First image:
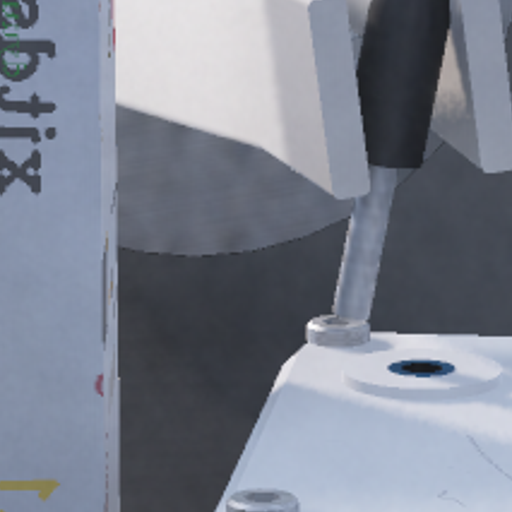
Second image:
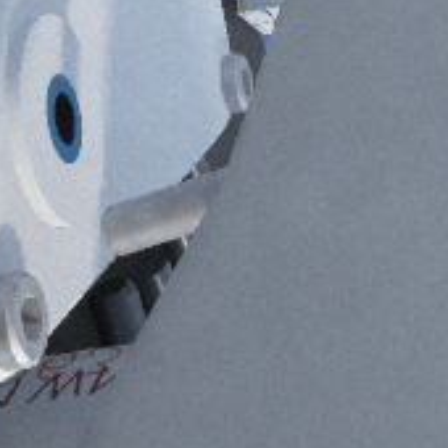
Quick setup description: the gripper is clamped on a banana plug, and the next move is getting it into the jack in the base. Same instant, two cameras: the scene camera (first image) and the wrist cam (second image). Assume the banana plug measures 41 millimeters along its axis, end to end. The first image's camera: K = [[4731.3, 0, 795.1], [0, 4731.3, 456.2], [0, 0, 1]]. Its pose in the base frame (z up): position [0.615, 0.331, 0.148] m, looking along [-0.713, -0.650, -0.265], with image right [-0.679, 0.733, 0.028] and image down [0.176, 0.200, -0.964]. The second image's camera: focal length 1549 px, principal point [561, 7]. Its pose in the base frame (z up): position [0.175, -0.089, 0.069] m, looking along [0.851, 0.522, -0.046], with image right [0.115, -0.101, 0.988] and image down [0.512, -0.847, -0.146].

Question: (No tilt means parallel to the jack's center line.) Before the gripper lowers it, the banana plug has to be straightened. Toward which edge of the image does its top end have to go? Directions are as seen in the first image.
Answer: Left
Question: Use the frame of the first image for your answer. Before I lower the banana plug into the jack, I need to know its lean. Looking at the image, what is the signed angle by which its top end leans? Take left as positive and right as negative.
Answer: -11°
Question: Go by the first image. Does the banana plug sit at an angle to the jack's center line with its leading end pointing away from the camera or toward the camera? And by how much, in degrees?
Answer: toward, 1 deg
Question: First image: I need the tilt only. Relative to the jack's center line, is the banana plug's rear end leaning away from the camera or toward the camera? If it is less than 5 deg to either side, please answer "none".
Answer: none
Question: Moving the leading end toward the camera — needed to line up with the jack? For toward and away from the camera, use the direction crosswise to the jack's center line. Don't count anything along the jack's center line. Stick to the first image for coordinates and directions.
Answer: yes
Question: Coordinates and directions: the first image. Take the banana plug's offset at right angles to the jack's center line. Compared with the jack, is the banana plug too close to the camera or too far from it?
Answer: Too far
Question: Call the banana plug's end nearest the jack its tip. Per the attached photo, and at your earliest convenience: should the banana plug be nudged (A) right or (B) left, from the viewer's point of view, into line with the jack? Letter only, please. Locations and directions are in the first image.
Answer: A
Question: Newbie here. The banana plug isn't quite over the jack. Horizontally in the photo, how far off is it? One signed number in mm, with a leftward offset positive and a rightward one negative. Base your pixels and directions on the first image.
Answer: +7.7 mm
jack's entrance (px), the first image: [421, 368]
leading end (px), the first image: [349, 319]
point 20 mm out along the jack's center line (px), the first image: [423, 184]
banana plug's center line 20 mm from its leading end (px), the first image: [385, 139]
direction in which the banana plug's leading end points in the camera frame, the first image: [-0.21, 0.95, 0.22]
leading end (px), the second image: [109, 232]
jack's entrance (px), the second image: [64, 118]
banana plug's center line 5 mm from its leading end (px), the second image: [167, 213]
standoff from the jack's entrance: 3.7 mm
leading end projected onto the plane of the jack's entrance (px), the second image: [62, 239]
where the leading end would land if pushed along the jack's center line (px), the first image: [349, 353]
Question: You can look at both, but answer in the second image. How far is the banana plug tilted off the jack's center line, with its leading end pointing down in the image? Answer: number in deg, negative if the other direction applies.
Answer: 10
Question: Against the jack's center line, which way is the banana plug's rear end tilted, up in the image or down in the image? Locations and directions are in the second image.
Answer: up
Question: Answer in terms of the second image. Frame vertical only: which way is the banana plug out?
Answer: Toward the bottom
